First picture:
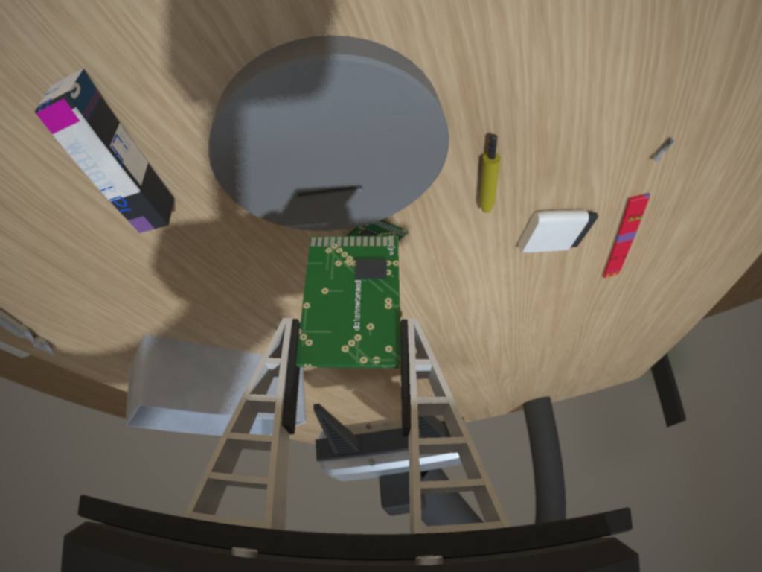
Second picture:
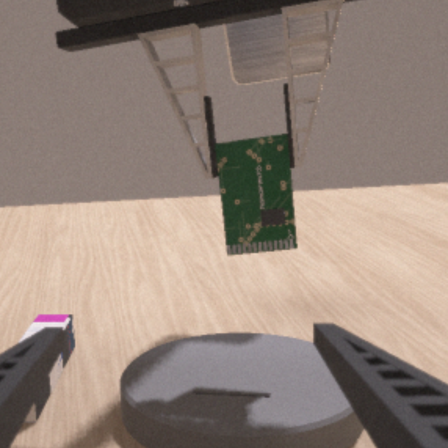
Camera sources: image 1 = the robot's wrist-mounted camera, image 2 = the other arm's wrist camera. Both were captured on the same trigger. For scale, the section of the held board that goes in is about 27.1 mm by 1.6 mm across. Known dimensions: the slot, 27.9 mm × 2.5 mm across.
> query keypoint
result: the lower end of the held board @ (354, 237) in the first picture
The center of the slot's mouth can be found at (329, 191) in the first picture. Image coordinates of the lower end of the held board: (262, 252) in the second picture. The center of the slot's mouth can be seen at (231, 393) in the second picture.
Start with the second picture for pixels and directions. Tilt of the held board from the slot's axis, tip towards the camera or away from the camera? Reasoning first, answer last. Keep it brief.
If it were straight, the held board would be seen about 76° from end-on
It's seen about 81° from end-on
Its rear end leans 81 - 76 = 5° away from the camera, so its tip points towards the camera
Final answer: Towards
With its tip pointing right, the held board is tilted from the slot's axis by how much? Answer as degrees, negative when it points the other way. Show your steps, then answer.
Tip at (262, 252)
30 mm back along its center line: (254, 173)
If it were straight, that would be at (263, 173)
The difference has a component of 8.9 px left
At about 2.7 px/mm, that's 8.9 / 2.7 = 3.3 mm
Its rear end leans asin(3.3 / 30) = 6° that way, so its tip points right
Final answer: 6
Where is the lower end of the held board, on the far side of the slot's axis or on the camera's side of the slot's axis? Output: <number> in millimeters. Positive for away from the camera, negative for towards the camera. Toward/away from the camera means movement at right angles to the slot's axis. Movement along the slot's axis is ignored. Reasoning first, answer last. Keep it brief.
The second picture: tip at (262, 252), slot at (231, 393)
The first picture: tip at (354, 237), slot at (329, 191)
Let g be the gap along the axis, d the offset away from the second picture's camera, and s the offset to the right in the second picture
s ≈ 11.0 mm
In the second picture it looks 54.6 mm out along the axis: 0.9 g + 0.43 d - 0.01 s = 54.6
In the first picture it looks 14.5 mm out along the axis: 0.75 g - 0.66 d - 0.09 s = 14.5
Solving: g = 46.7 mm, d = 29.6 mm
Final answer: 29.6
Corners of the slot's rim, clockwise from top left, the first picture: (296, 194), (361, 186), (361, 190), (297, 197)
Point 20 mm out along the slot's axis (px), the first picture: (331, 229)
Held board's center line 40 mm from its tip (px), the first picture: (348, 357)
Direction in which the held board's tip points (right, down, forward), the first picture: [0.00, -0.83, 0.55]
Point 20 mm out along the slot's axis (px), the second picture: (231, 343)
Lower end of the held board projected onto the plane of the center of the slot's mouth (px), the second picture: (260, 363)
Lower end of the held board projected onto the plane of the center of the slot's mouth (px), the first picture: (344, 137)
